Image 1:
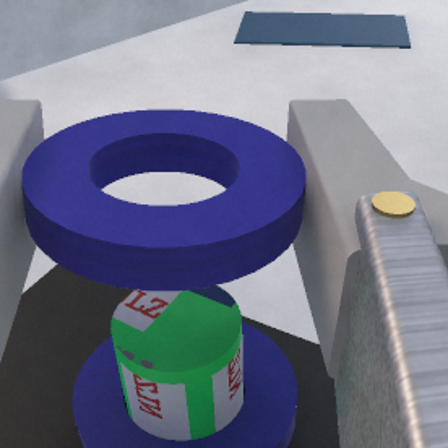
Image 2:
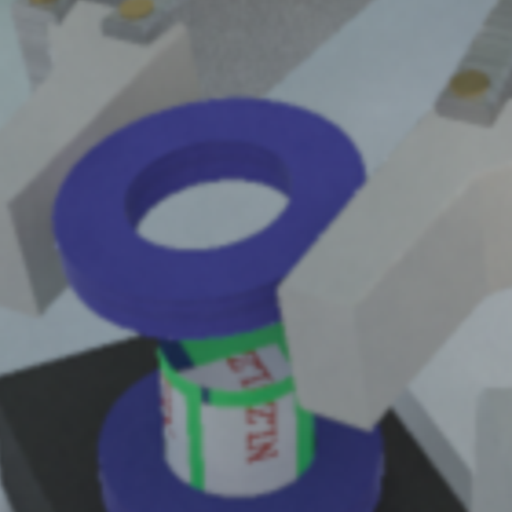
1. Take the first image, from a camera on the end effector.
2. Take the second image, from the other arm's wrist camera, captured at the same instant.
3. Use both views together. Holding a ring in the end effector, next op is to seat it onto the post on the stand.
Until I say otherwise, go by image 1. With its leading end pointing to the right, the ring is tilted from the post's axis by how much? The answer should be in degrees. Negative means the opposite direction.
-4.8

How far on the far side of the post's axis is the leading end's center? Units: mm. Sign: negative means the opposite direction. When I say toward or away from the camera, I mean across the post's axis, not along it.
3.6

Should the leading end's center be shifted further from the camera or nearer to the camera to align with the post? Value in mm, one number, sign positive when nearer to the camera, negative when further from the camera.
3.6

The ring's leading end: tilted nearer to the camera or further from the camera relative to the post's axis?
nearer

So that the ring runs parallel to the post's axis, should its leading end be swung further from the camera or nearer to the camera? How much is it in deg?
further, 5.7°
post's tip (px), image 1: [176, 321]
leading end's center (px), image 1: [164, 206]
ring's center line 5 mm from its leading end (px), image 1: [163, 174]
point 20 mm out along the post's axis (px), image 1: [164, 217]
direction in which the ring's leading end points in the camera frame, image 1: [0.00, 0.95, 0.32]
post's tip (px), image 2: [235, 339]
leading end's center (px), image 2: [216, 234]
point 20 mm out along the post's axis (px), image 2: [231, 211]
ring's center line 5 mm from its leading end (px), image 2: [209, 201]
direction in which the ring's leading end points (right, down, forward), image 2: [0.17, 0.75, 0.64]
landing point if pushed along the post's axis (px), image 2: [221, 356]
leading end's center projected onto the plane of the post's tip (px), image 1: [174, 304]
